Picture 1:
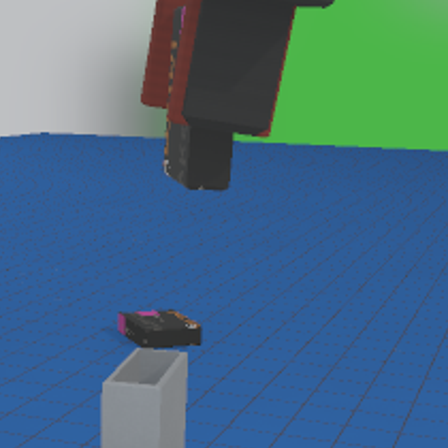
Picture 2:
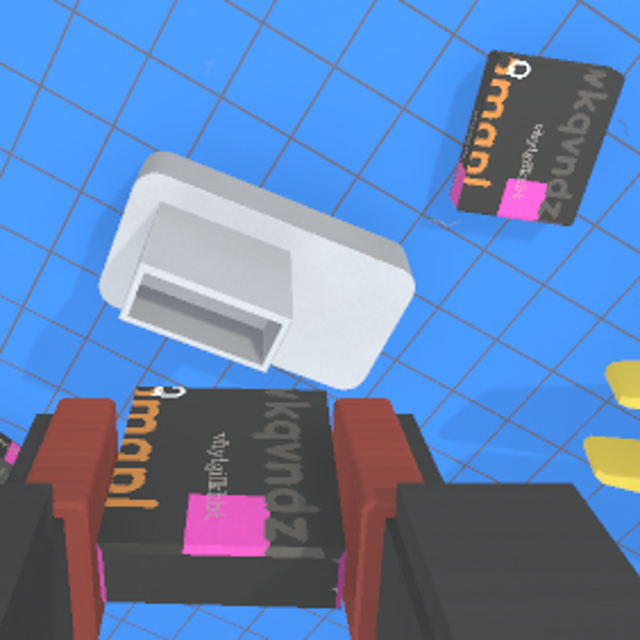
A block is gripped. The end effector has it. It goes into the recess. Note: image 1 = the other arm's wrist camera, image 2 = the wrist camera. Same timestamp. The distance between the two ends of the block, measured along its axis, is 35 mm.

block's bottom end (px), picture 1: (194, 182)
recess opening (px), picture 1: (147, 366)
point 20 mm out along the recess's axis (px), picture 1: (149, 280)
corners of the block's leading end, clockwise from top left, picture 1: (166, 175), (198, 176), (224, 190), (188, 189)
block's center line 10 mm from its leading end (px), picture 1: (197, 133)
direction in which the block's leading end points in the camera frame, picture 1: [-0.06, 0.93, 0.35]
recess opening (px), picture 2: (204, 320)
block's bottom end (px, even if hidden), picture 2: (231, 411)
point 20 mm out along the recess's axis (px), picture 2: (196, 374)
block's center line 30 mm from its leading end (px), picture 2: (222, 550)
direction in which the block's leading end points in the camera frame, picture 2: [0.04, -0.47, 0.88]
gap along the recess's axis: 42.5 mm
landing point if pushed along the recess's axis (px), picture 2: (241, 285)
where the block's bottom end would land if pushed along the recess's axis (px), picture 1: (186, 374)

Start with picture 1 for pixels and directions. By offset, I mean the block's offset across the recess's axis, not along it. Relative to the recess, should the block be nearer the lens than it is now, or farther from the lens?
Farther

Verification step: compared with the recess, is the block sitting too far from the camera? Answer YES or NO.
NO

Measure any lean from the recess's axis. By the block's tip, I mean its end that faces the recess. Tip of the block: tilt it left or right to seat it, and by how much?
Right by 2.2°

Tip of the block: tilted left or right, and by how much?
Left by 2.2°

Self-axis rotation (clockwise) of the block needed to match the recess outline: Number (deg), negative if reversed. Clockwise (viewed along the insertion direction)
21.8

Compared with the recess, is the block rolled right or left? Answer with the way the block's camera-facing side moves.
right
